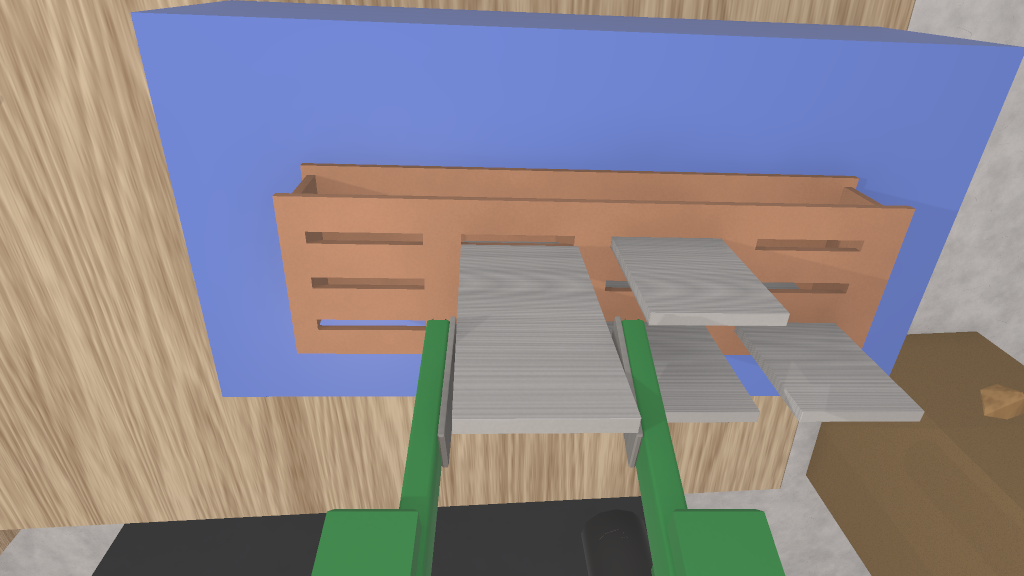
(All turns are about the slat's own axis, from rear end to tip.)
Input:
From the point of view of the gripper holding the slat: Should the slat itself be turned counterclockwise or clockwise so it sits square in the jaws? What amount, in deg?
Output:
counterclockwise, 2 degrees
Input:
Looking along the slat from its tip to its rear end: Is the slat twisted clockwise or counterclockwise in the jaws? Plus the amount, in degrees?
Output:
counterclockwise, 2 degrees
